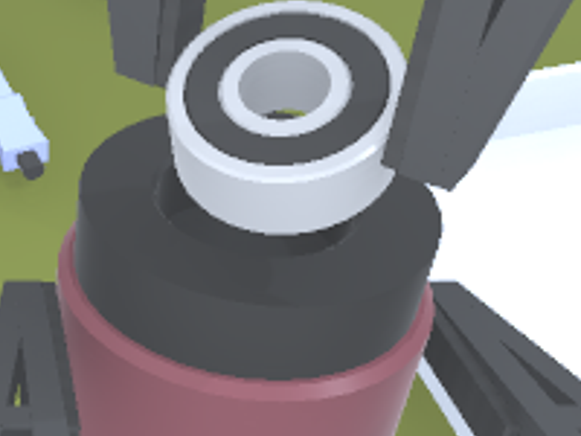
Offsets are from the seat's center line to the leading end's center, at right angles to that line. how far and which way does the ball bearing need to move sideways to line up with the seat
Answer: 1 mm left
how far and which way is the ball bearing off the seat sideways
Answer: 1 mm right
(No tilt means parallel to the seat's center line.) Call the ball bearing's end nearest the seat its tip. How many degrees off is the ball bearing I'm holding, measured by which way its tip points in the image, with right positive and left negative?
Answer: 7°
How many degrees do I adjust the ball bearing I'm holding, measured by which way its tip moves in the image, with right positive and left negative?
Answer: -7°
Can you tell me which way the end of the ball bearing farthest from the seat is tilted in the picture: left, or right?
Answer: Left
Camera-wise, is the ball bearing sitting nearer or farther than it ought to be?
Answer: nearer
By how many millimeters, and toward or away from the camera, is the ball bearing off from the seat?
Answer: 8 mm toward the camera.
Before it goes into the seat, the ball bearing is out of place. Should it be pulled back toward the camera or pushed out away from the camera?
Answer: Pushed out
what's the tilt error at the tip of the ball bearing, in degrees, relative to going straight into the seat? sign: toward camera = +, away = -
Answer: -24°
